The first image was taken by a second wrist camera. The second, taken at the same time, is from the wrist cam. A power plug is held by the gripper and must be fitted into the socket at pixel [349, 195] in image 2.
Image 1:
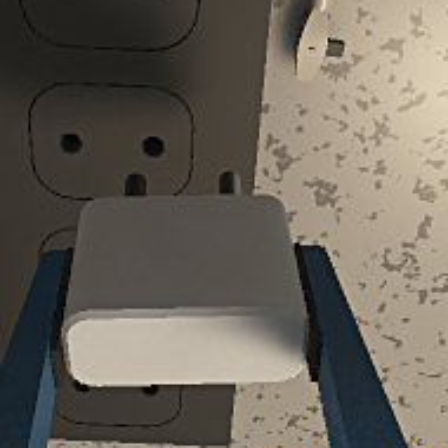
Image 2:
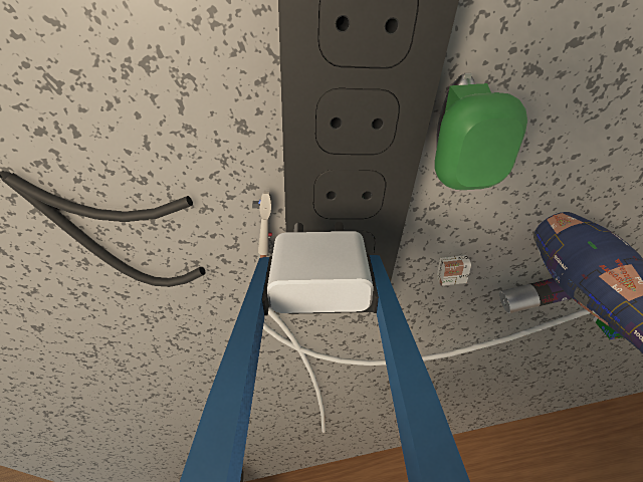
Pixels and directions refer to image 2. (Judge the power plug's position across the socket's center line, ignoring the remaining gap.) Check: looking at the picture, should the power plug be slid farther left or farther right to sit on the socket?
Farther right
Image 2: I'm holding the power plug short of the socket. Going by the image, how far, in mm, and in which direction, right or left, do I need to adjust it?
17.3 mm, right
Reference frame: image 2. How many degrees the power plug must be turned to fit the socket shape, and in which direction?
3° clockwise
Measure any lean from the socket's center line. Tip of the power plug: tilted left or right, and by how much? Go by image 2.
Right by 2°
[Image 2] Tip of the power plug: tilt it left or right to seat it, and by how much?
Left by 2°
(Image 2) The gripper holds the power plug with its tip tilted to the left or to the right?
The tip is tilted to the right.
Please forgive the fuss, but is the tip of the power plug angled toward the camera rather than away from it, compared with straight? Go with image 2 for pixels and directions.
No
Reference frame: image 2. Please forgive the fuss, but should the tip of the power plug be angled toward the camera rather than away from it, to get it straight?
Yes
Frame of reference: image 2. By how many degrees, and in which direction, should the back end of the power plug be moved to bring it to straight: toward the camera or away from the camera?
4°, away from the camera
